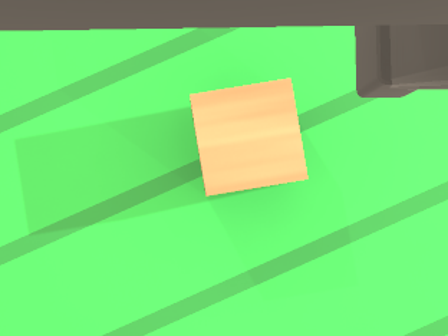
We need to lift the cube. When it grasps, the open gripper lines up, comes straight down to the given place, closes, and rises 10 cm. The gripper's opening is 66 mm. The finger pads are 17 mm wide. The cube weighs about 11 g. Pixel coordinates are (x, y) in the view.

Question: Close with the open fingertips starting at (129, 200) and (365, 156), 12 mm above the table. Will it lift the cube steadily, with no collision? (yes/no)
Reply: yes
